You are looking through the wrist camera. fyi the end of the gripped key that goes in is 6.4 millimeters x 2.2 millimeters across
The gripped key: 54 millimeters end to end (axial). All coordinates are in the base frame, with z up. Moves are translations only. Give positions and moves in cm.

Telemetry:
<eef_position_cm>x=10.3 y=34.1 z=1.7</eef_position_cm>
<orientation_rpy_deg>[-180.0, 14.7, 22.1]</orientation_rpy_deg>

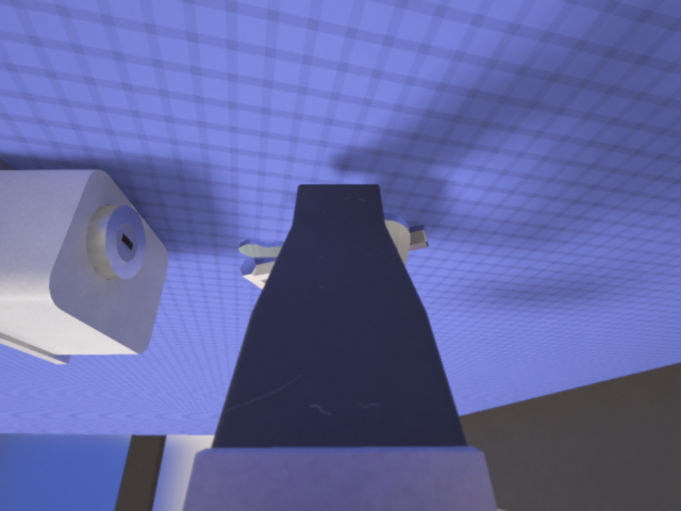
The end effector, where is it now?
x=10.3 y=34.1 z=1.7
